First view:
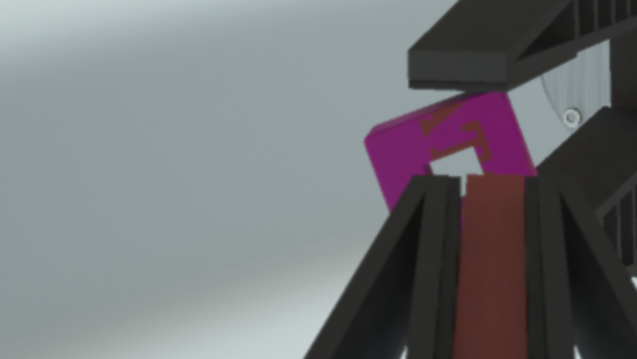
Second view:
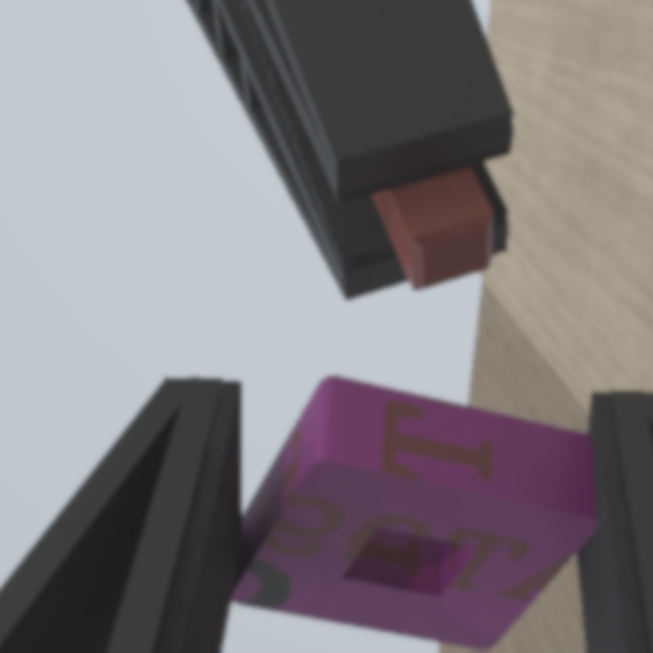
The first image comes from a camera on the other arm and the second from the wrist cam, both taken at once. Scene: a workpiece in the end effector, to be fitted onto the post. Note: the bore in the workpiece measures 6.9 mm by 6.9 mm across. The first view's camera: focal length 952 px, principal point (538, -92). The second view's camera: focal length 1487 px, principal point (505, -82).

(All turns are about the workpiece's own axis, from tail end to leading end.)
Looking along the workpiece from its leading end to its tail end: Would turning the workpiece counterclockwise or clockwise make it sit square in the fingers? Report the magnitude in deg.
19° clockwise

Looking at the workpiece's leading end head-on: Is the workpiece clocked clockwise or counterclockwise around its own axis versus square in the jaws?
Counterclockwise
